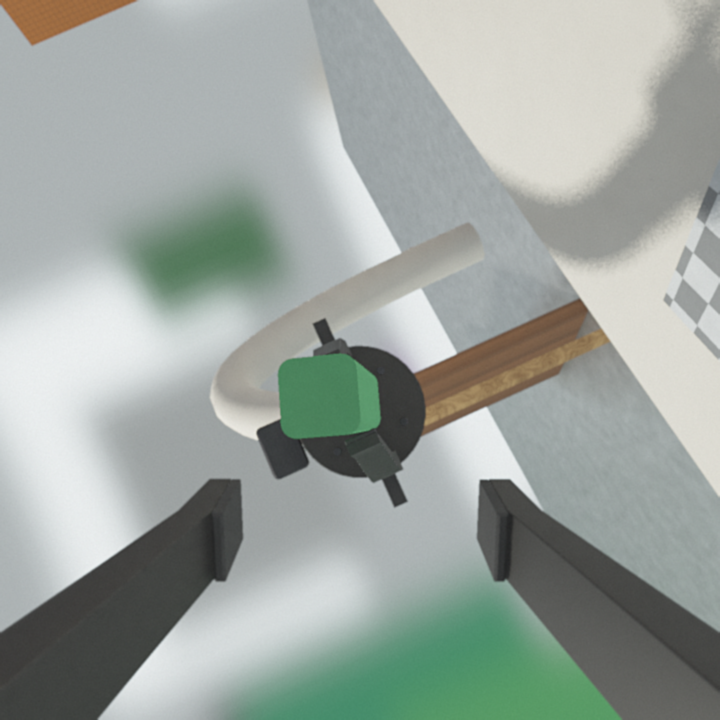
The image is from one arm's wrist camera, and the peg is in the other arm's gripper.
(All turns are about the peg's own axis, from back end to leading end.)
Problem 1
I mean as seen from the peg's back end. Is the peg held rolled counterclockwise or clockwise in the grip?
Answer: Counterclockwise

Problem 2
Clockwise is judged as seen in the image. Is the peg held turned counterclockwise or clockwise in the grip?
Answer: Clockwise
